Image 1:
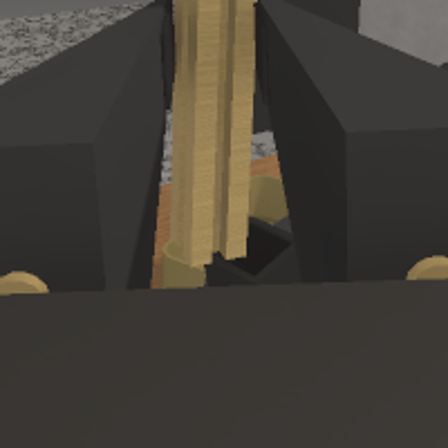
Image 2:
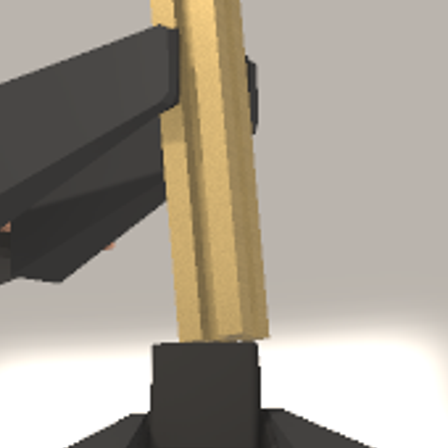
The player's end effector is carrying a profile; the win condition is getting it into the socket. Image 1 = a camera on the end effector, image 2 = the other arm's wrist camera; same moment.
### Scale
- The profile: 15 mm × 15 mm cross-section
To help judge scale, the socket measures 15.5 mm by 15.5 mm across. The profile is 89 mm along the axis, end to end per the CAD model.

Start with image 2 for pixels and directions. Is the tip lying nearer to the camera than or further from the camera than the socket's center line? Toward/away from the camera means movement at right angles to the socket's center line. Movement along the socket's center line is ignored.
further
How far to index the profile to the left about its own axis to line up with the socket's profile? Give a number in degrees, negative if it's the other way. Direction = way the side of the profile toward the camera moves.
-22
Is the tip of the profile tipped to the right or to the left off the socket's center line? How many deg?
5 degrees right
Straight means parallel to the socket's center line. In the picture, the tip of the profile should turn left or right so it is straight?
left
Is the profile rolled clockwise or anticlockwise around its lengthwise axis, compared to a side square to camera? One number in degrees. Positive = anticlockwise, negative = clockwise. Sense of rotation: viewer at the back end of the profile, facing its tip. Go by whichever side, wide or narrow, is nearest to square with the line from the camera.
-25
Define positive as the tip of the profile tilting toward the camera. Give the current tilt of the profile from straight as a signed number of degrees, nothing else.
-12
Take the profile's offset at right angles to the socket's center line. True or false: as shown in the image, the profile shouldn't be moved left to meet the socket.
False
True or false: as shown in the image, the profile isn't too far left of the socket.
True
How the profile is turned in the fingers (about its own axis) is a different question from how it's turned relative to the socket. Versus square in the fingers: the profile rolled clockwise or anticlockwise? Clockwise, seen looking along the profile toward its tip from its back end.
anticlockwise
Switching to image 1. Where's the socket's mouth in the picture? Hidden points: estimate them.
[251, 247]
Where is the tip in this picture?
[207, 245]
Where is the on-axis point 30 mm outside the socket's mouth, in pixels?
[234, 151]
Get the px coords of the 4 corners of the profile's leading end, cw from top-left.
[170, 235], [222, 225], [246, 255], [191, 267]
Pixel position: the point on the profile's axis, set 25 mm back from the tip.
[210, 156]
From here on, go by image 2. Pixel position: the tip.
[225, 340]
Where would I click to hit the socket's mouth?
[208, 358]
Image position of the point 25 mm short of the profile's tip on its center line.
[215, 227]
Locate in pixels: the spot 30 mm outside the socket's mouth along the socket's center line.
[209, 222]
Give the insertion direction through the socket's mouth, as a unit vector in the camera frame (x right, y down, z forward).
[-0.02, 0.97, -0.23]
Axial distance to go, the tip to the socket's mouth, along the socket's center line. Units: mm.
8.1 mm
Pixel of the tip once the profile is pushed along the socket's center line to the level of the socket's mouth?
[224, 375]
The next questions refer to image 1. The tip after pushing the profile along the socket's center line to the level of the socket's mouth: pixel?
[212, 270]
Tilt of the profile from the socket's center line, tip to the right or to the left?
left
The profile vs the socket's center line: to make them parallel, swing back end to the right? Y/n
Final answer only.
no
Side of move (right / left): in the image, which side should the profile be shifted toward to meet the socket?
Right
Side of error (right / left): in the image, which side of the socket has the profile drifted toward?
Left
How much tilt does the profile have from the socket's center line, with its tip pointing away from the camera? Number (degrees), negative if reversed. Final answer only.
-4
